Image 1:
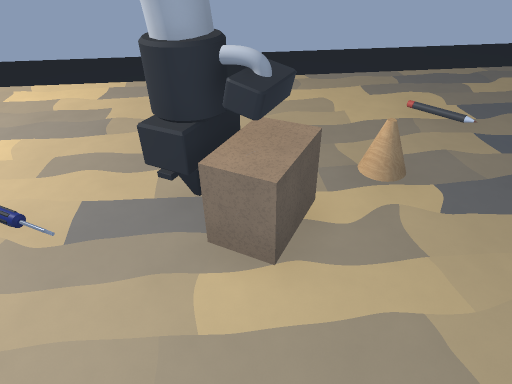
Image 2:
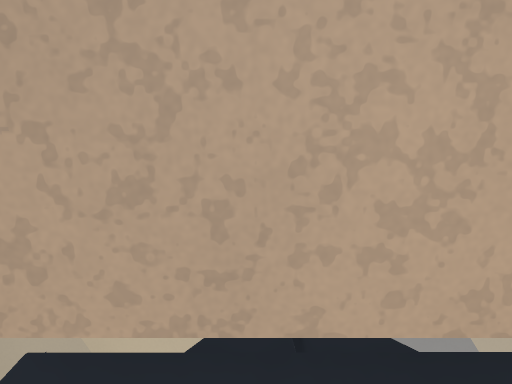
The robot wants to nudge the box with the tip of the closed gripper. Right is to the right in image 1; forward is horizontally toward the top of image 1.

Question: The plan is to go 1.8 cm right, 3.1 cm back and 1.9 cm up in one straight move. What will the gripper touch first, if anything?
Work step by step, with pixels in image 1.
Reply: Path of the gripper's tip: [201, 191] to [214, 192]
Height above the table: 1.1 cm to 3.0 cm
After 2.2 cm, the body of the gripper hits the box at [249, 123].
Answer: The box
